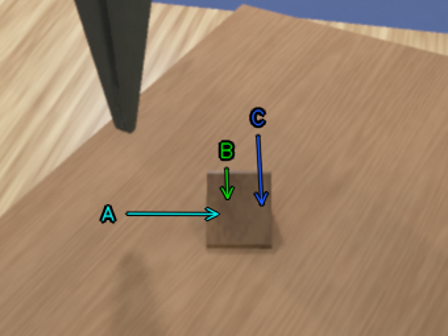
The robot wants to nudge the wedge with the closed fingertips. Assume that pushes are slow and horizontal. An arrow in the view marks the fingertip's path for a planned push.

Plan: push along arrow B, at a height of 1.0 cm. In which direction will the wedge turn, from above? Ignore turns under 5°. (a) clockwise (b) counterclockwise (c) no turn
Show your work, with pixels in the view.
The push goes from (226, 168) to (227, 198).
In the view, it goes mostly down.
The center of mass is at (238, 208).
The push's line passes left of the center of mass.
Pushing down, left of the center of mass, turns it counterclockwise.
Answer: b
